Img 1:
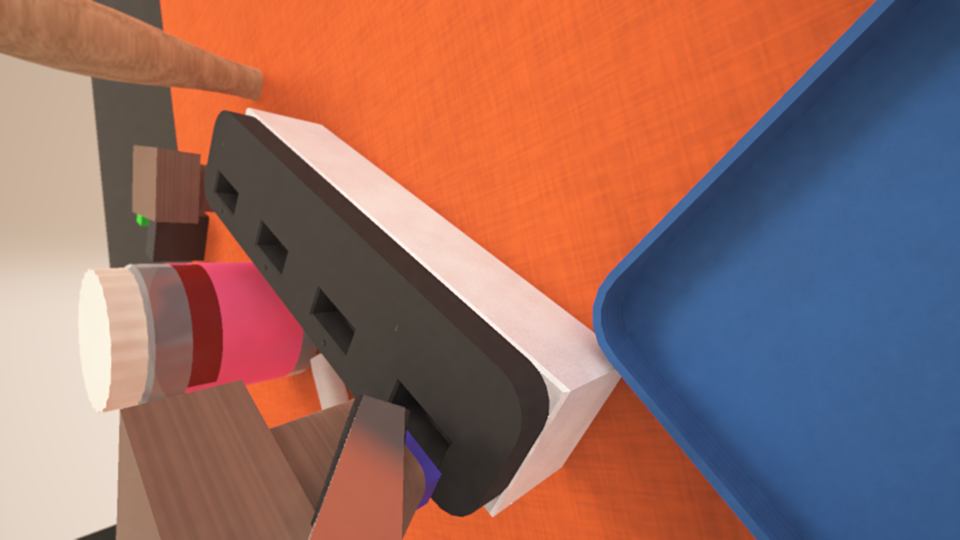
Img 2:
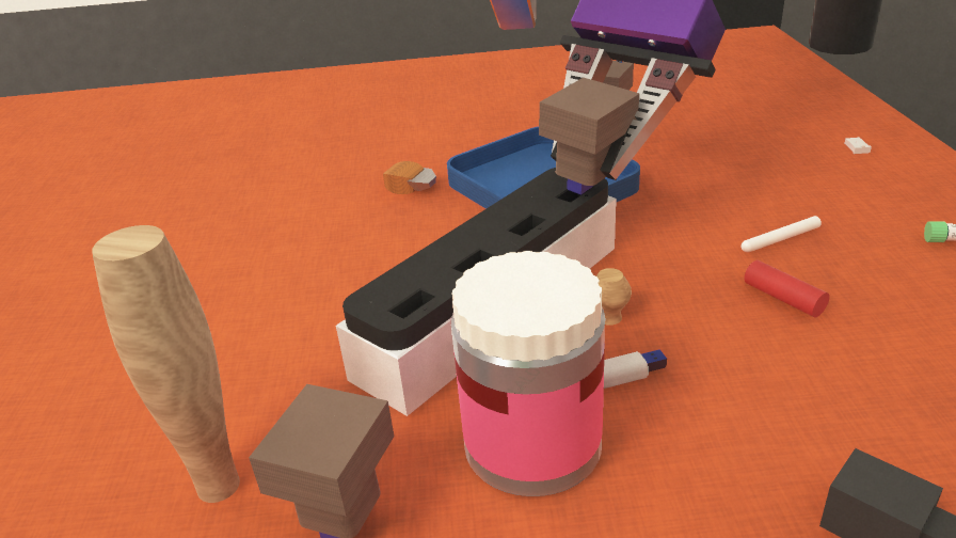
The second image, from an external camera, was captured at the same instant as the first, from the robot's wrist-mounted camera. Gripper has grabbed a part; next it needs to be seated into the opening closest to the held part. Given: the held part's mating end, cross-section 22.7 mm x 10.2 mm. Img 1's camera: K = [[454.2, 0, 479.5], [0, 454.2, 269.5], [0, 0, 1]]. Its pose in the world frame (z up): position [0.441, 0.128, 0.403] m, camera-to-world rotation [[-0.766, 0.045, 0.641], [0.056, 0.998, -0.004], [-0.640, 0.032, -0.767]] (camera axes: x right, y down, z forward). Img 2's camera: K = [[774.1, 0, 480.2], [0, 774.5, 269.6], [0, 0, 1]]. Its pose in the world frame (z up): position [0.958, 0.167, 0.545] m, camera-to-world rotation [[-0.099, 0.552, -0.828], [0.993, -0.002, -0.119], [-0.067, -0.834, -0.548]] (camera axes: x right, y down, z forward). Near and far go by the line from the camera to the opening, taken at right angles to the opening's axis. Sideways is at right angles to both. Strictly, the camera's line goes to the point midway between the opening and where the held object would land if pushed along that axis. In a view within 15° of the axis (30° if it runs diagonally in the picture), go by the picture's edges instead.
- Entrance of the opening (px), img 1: [416, 424]
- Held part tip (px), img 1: [410, 454]
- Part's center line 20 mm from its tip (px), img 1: [341, 487]
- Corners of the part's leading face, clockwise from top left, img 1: [393, 411], [441, 474], [429, 499], [383, 436]
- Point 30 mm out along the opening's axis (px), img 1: [313, 465]
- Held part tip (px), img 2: [584, 185]
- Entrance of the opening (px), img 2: [574, 191]
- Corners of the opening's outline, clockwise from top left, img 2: [556, 197], [577, 182], [591, 186], [570, 201]
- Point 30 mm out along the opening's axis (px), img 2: [574, 146]
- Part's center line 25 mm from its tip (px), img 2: [586, 148]
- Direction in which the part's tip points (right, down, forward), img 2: [0.03, 0.80, 0.59]
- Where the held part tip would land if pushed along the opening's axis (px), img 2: [584, 190]
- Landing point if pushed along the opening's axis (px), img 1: [421, 449]

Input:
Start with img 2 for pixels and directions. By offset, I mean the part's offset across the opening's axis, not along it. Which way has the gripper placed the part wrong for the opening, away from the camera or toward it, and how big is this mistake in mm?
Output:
Away from the camera, 1.7 mm.

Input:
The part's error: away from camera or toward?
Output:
Away from the camera.

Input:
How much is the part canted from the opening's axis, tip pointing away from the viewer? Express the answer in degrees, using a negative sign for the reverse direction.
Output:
+3

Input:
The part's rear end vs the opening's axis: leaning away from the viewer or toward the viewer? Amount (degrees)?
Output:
Toward, 3 degrees

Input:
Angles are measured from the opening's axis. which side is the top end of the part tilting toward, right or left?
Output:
right

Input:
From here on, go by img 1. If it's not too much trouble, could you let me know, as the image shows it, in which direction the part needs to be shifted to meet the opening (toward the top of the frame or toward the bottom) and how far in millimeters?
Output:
Toward the top of the frame, 6.3 mm

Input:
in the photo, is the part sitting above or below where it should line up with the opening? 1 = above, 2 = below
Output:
2
